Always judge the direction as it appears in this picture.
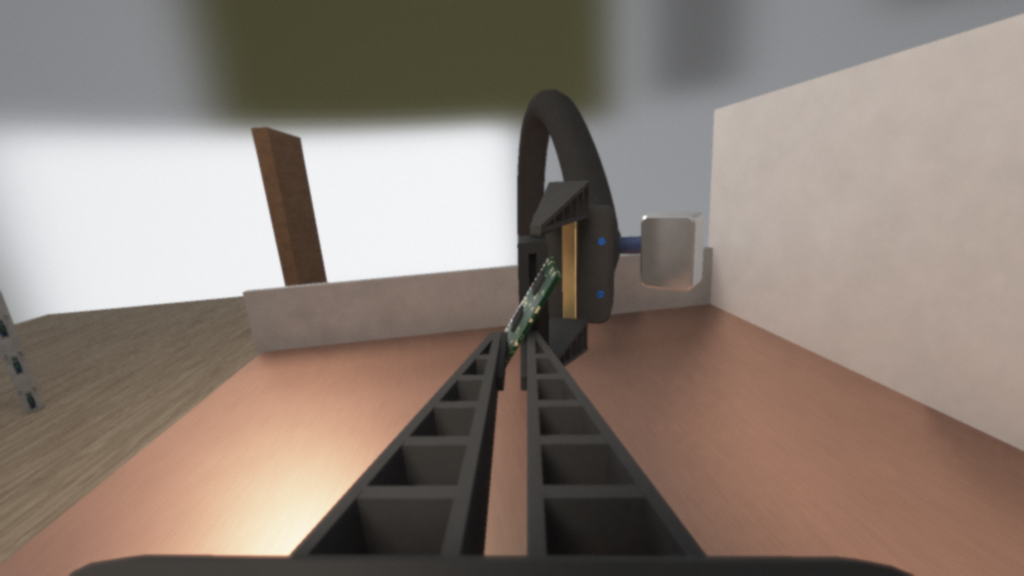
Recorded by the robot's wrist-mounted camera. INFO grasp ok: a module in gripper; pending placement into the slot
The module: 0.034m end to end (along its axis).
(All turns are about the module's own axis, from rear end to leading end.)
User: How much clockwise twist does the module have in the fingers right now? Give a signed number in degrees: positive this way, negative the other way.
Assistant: 31

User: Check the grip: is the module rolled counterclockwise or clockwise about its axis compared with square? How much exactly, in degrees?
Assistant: Clockwise, 31°
